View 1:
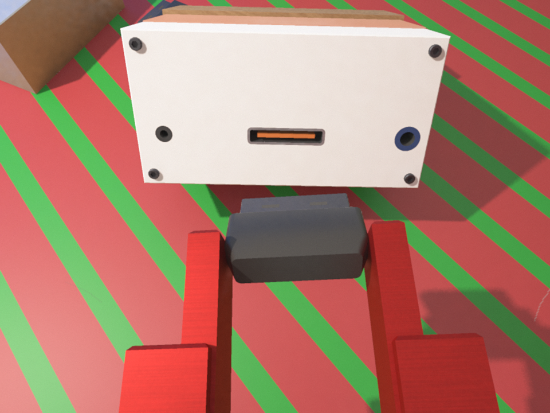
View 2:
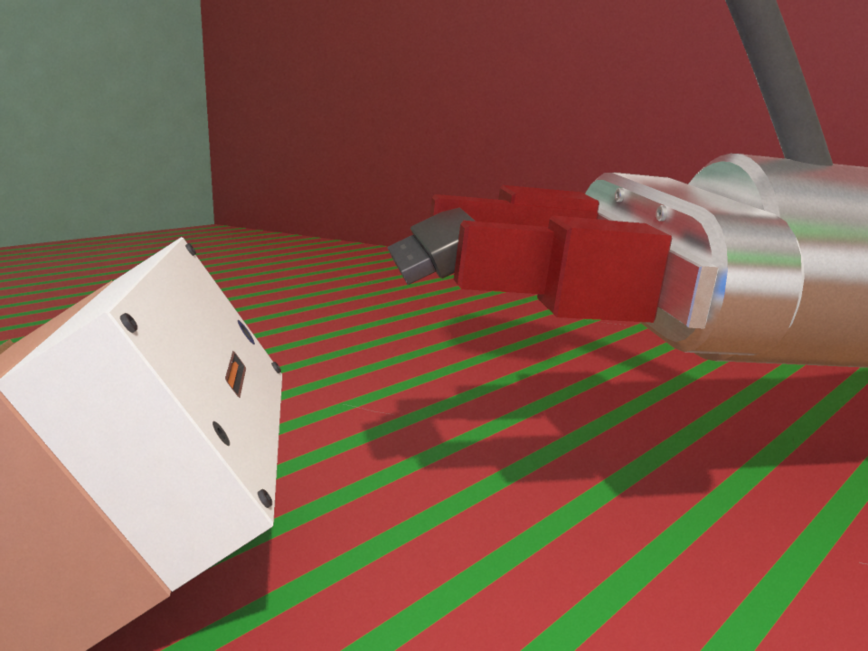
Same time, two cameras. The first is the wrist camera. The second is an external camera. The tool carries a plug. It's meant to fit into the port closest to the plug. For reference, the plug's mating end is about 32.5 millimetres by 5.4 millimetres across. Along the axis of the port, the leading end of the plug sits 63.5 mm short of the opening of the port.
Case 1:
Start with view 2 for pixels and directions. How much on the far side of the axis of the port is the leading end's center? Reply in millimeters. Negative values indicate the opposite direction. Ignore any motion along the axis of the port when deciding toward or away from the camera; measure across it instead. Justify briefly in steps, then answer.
View 2: leading end at (396, 265), port at (236, 373)
View 1: leading end at (294, 202), port at (286, 136)
Let g be the gap along the axis, d the offset away from view 2's camera, and s the offset downward in view 2
s ≈ -1.0 mm
In view 2 it looks 62.1 mm out along the axis: 0.98 g + 0.22 d = 62.1
In view 1 it looks 1.3 mm across the axis (right is positive): 0.96 d - 0.29 s = 1.3
Solving: g = 63.1 mm, d = 1.1 mm
Answer: 1.1
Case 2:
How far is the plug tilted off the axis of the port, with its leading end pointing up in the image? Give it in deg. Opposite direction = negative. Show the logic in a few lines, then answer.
Leading end at (396, 265)
20 mm back along its center line: (451, 239)
If it were straight, that would be at (447, 232)
The difference has a component of 7.6 px down in the image
At about 3.04 px/mm, that's 7.6 / 3.04 = 2.5 mm
Its rear end leans asin(2.5 / 20) = 7° that way, so its leading end points up in the image
Answer: 7
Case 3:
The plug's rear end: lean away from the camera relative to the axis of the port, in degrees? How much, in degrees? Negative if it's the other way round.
1
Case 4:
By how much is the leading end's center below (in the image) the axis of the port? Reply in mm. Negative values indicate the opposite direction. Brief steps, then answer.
Leading end at (396, 265), port at (236, 373)
Gap along the axis ≈ 63.5 mm
Pushed straight in, it lands at (235, 370)
Its miss has a component of 3.1 px up in the image
Scale that way ≈ 3.05 px/mm
Offset = 3.1 / 3.05 = 1.0 mm
Answer: -1.0
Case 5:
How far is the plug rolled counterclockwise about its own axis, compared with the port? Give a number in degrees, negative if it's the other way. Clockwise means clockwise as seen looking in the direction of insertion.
5
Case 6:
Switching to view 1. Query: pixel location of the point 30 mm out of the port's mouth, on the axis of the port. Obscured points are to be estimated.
(287, 162)
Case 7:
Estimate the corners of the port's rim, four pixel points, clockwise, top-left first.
(249, 129), (322, 131), (321, 143), (249, 141)
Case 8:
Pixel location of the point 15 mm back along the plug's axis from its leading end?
(295, 234)
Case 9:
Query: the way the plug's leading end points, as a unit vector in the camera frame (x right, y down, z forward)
[0.01, -0.59, 0.81]
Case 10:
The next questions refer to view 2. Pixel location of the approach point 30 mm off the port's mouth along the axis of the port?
(312, 323)
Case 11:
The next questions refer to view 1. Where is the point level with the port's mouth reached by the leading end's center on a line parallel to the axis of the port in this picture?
(288, 134)
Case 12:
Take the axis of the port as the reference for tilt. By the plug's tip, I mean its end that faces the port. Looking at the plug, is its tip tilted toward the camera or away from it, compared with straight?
toward
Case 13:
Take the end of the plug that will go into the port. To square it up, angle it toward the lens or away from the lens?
Away from the lens
